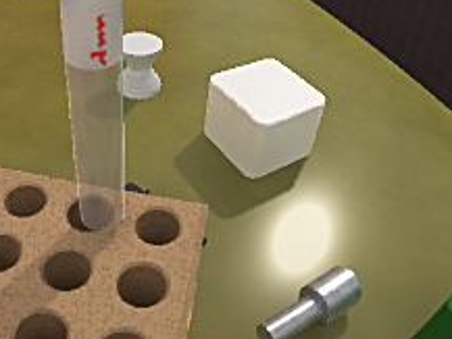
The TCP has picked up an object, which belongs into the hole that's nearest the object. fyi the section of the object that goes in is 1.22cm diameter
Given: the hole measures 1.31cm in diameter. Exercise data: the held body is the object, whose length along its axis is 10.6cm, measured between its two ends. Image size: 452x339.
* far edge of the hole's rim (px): (87, 195)
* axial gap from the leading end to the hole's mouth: 2.2 mm
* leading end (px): (102, 216)
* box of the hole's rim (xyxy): [66, 195, 111, 229]
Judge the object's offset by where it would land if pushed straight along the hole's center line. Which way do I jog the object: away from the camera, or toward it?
away
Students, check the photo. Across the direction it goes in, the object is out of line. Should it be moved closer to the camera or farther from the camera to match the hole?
Farther
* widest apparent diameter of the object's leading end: 39 px
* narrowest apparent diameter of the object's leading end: 30 px
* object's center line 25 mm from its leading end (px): (98, 151)
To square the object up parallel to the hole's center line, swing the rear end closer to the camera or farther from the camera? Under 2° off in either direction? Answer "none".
none
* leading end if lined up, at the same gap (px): (88, 207)
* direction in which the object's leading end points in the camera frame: [0.01, 0.78, 0.62]
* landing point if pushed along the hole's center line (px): (102, 221)
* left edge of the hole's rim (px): (66, 213)
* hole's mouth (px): (88, 212)
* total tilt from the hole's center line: 0°
